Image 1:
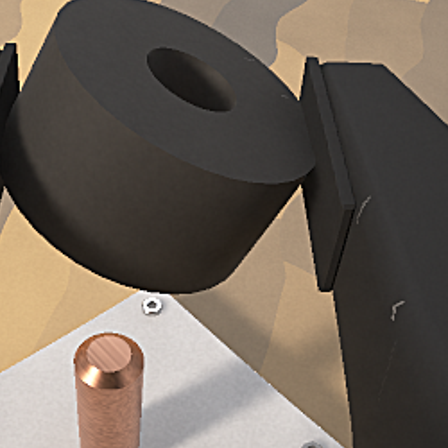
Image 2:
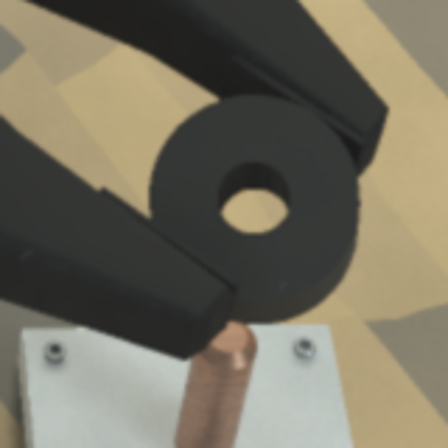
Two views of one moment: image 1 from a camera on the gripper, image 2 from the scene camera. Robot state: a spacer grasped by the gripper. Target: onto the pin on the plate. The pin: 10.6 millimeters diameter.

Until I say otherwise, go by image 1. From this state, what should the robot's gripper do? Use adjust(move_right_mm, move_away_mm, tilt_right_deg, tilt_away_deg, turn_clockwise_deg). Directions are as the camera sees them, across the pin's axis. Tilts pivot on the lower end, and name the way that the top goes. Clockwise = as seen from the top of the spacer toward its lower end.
adjust(-1.9, -1.1, -25, -5, 0)
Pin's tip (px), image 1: (109, 353)
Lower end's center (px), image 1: (124, 189)
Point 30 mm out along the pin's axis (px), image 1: (108, 218)
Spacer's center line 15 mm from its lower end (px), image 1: (183, 93)
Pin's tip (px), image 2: (227, 336)
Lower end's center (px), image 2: (255, 223)
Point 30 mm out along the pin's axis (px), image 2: (252, 227)
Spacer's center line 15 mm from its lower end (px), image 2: (254, 200)
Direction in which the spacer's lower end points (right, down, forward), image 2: [0.12, 0.40, 0.91]
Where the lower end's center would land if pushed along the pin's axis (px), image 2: (227, 347)
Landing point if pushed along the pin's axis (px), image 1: (121, 347)
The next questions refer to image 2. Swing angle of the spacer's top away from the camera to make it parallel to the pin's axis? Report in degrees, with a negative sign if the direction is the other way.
+25
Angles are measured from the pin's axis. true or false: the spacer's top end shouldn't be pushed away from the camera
false
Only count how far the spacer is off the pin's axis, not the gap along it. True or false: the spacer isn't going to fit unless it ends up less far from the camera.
False
